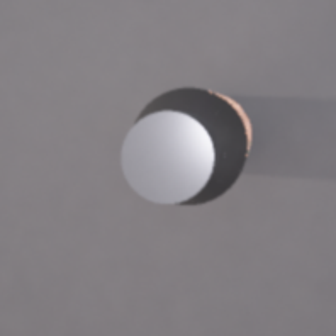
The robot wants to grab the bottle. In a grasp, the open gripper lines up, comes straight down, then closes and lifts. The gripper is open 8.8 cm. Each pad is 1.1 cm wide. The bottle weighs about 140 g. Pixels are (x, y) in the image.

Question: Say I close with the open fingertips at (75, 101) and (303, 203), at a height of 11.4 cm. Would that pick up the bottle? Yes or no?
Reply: Yes
